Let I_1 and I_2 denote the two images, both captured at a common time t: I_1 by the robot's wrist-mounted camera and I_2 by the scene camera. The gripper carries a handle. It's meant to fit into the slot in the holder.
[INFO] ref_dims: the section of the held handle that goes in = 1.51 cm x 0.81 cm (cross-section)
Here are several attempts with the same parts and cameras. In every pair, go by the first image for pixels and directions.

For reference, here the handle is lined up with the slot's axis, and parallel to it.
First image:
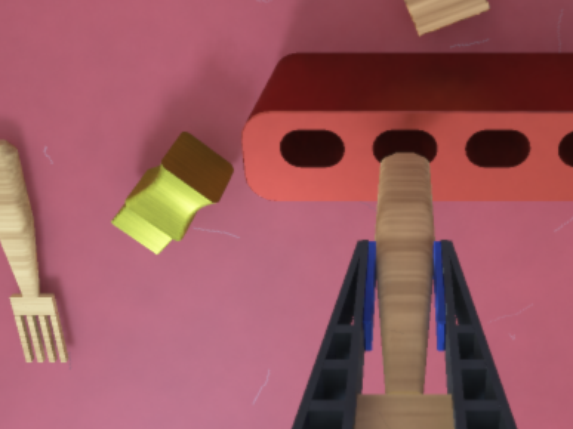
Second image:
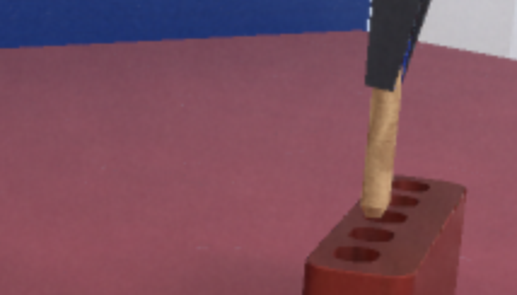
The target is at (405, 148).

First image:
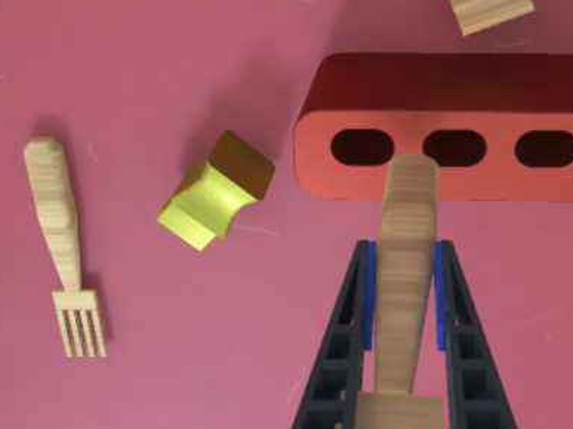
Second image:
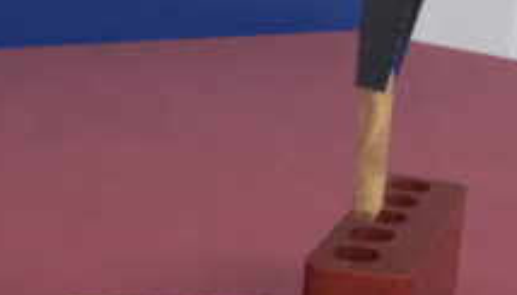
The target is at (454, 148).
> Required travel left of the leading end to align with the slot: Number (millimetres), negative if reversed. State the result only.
-13.0

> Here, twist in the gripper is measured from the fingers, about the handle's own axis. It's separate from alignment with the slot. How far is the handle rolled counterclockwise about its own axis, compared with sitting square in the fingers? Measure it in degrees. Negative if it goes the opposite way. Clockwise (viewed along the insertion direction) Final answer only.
0

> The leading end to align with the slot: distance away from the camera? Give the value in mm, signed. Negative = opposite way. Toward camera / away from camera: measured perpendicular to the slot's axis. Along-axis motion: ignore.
1.2

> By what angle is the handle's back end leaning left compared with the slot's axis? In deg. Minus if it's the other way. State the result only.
3

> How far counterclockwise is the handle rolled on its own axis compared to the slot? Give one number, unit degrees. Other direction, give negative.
0

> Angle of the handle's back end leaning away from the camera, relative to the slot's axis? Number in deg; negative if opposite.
0
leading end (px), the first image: (413, 160)
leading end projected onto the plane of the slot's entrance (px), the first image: (413, 147)
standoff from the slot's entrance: 7.9 mm

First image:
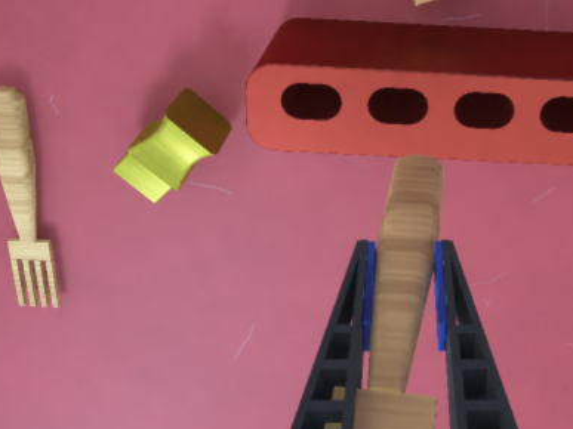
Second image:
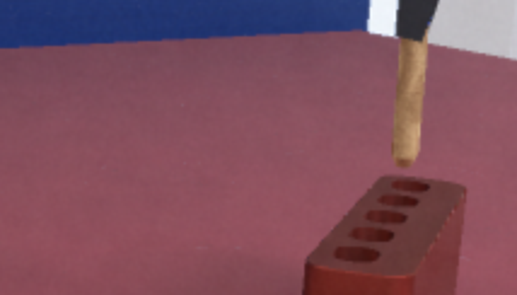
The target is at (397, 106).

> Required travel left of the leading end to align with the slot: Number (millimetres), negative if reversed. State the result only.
7.0

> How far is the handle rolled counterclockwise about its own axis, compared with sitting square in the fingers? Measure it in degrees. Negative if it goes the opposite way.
0

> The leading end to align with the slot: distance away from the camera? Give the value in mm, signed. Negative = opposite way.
-7.3

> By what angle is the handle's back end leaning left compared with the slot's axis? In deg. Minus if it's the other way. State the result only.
6

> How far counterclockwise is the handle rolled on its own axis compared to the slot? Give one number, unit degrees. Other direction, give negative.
3

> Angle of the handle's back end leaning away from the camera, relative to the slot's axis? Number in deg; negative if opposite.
-1
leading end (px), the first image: (420, 162)
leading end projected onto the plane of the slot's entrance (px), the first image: (418, 125)
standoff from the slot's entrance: 22.6 mm

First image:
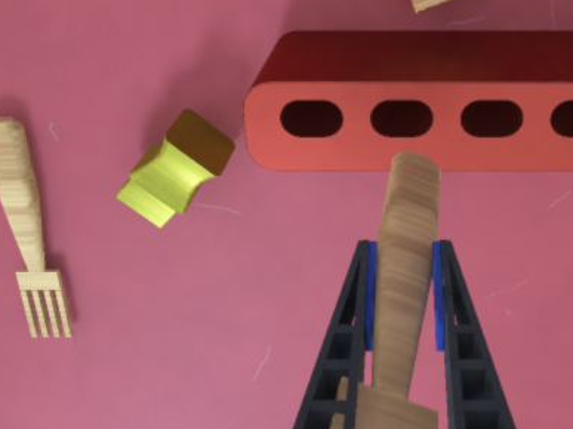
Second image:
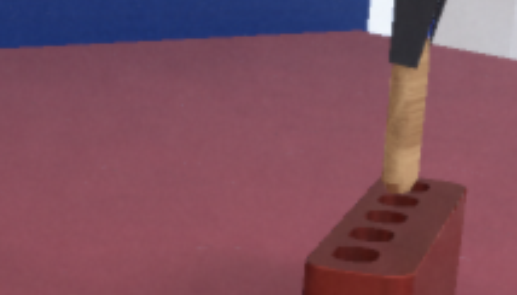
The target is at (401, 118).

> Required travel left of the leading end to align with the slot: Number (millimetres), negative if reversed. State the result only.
4.7

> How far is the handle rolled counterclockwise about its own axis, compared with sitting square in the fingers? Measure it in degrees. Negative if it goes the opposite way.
-21

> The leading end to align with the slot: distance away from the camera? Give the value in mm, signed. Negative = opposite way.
-6.5

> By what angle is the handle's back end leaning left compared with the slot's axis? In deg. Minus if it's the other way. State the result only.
5

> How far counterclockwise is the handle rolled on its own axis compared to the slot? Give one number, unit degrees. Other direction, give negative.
-21

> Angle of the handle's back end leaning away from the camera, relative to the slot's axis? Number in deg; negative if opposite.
0
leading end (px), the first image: (417, 160)
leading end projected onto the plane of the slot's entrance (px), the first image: (416, 136)
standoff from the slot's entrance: 14.4 mm

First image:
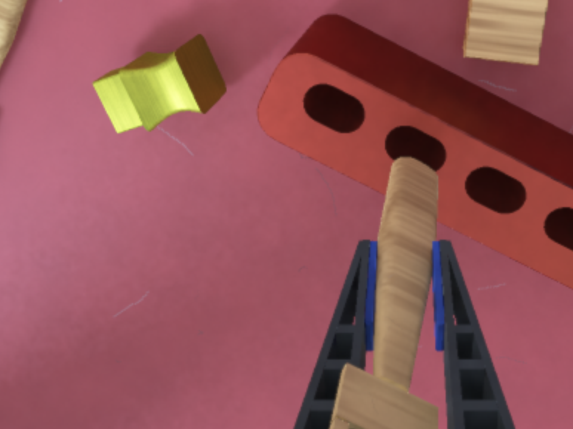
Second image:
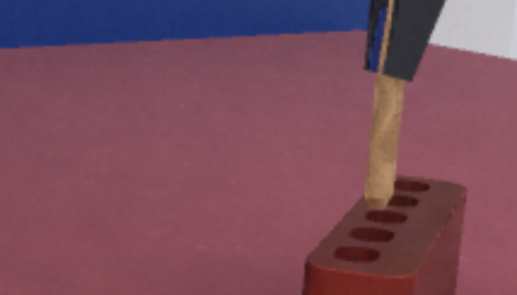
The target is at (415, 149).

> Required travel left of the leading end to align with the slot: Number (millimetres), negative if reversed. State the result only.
0.7

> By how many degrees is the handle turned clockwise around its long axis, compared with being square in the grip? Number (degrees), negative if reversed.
27

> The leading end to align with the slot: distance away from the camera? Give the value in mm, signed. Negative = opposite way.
-1.0

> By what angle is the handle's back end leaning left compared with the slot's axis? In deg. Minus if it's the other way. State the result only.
0

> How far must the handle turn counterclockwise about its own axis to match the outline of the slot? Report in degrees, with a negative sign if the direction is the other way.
0

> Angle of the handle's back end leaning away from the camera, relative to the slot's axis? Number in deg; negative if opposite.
0
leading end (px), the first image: (415, 167)
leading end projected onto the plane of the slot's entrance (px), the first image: (417, 153)
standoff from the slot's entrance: 9.2 mm
